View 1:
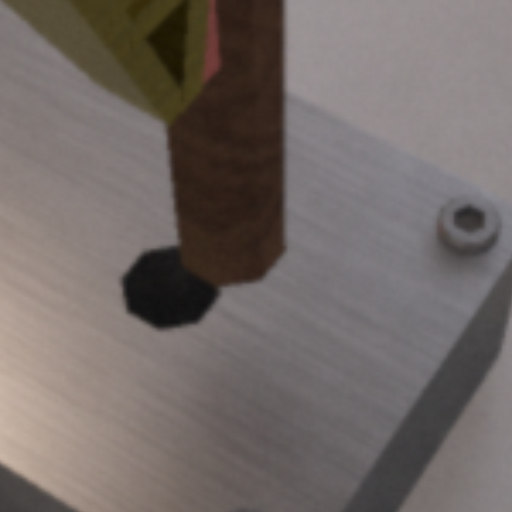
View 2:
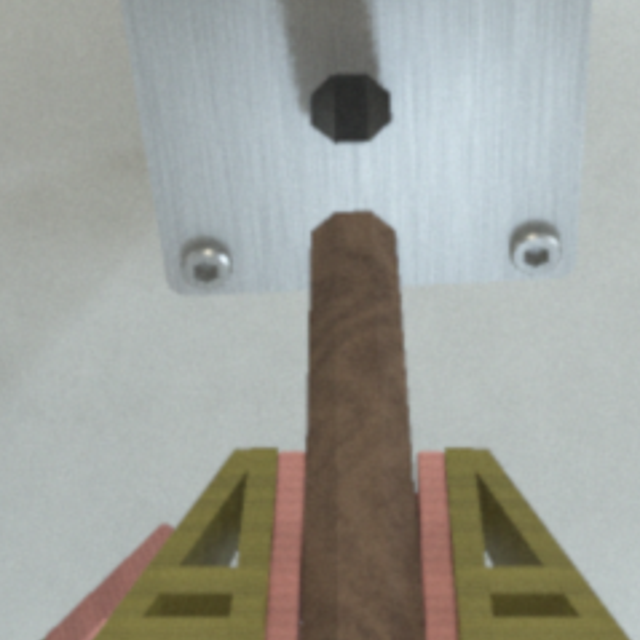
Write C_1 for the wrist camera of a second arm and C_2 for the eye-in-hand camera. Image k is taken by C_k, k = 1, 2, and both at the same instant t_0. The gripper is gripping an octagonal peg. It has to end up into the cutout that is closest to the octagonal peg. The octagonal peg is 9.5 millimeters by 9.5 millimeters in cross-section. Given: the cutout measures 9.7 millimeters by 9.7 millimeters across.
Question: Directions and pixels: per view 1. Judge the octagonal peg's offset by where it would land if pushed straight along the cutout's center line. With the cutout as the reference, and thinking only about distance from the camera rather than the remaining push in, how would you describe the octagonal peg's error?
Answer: Closer to the camera than the target
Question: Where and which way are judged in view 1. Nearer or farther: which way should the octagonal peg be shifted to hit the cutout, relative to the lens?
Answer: Farther
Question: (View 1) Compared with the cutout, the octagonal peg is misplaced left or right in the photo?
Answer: Right
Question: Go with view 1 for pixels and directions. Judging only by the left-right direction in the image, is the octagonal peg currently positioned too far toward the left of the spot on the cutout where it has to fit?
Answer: No
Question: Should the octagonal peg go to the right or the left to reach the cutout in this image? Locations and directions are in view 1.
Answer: The left
